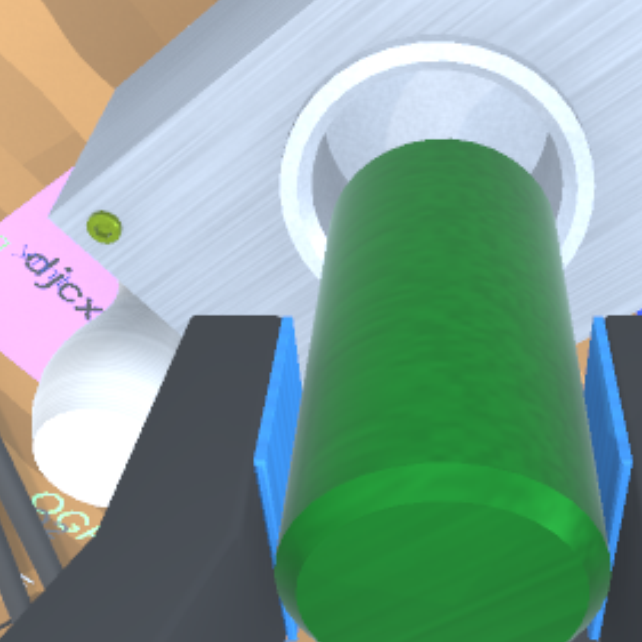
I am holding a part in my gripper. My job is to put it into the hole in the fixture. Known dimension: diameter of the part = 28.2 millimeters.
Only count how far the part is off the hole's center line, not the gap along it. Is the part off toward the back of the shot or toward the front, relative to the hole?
Toward the front

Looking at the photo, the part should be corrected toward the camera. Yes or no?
No

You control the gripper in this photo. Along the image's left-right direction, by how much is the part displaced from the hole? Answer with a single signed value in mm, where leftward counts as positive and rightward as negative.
-0.6 mm

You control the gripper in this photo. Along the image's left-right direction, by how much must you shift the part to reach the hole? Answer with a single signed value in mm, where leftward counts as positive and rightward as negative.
+0.6 mm
